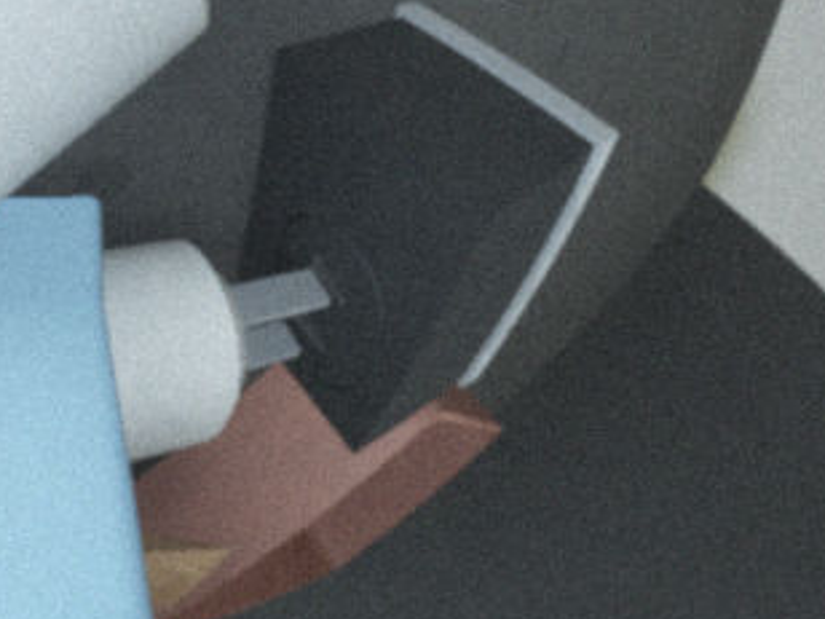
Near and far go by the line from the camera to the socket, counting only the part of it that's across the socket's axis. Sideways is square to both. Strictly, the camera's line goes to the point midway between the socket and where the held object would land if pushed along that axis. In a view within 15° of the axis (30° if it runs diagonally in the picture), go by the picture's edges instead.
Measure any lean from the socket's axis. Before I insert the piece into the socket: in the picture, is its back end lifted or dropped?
Lifted
